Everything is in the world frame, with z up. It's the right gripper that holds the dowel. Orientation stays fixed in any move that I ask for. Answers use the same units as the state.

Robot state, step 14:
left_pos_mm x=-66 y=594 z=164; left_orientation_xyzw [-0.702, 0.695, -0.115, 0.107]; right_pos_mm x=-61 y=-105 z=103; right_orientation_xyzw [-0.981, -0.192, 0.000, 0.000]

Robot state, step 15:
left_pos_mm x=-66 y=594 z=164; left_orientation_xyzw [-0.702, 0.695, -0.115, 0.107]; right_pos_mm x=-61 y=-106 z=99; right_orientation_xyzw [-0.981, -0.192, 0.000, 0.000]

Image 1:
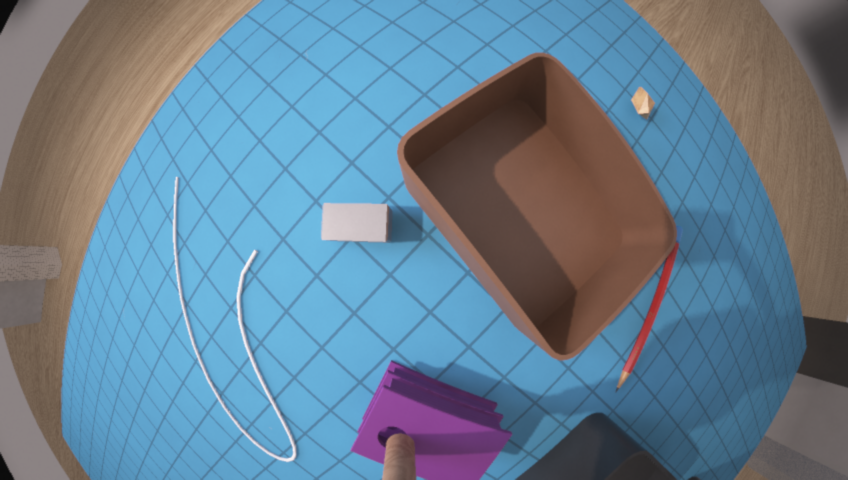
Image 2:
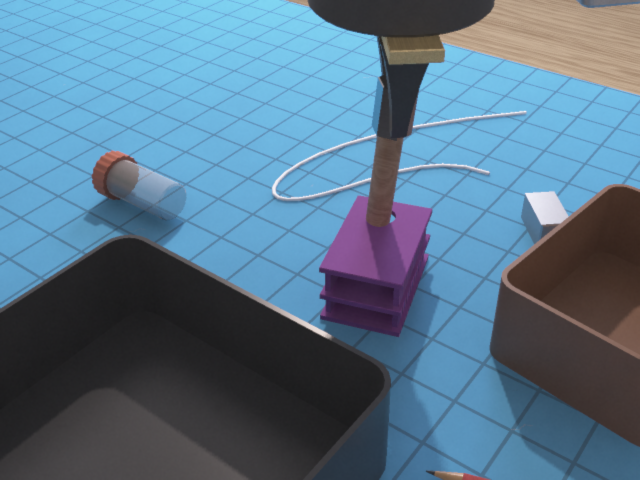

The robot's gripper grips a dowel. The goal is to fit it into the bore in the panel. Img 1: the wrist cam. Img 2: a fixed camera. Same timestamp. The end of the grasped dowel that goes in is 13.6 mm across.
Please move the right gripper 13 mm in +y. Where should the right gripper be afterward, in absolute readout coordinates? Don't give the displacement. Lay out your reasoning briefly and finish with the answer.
Now at x=-61 y=-106 z=99
Move by x=0 y=13 z=0
x: -61 + 0 = -61
y: -106 + 13 = -93
z: 99 + 0 = 99
Final answer: x=-61 y=-93 z=99

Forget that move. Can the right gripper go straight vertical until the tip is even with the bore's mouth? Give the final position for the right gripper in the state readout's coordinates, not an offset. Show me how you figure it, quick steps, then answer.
Now at x=-61 y=-106 z=99
Move by x=0 y=0 z=-1
x: -61 + 0 = -61
y: -106 + 0 = -106
z: 99 - 1 = 98
Final answer: x=-61 y=-106 z=98
